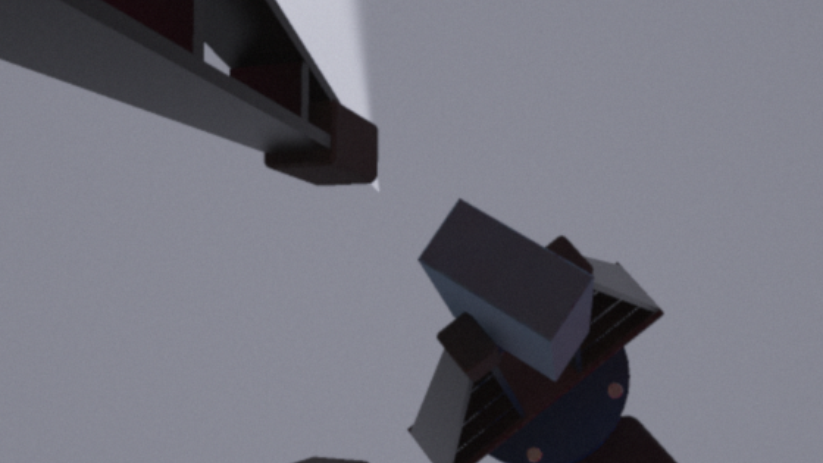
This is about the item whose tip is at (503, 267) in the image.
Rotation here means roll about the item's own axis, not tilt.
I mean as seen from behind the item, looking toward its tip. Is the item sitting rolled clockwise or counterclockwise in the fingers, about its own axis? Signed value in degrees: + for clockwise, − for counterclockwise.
18
